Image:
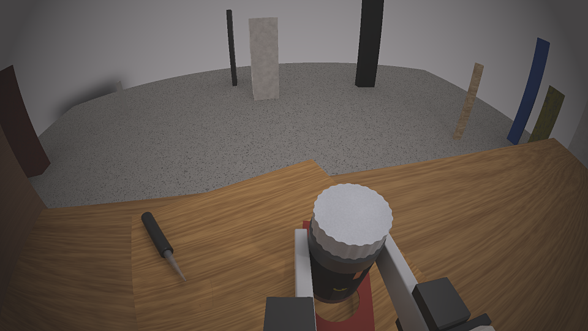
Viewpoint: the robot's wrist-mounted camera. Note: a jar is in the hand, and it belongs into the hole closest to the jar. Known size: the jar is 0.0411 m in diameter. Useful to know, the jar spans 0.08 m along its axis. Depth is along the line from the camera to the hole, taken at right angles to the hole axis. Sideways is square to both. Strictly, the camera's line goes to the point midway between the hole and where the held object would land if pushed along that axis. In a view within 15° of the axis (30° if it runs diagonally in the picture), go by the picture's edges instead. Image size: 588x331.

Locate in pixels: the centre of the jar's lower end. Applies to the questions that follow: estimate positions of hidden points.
[331, 279]

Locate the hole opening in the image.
[335, 299]

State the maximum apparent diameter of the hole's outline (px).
48 px

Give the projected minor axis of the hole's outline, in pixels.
44 px

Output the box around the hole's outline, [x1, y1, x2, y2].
[311, 278, 359, 321]

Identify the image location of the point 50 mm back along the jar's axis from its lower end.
[343, 244]

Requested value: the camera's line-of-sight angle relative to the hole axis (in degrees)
20 deg

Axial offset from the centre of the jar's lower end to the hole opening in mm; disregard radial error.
Hard to tell from this far: roughly 25 to 48 mm. A closer look would help.

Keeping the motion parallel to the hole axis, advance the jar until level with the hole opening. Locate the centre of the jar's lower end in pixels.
[324, 297]

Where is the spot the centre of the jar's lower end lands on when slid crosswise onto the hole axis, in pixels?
[345, 281]

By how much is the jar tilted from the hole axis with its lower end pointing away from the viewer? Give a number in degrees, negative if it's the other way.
0
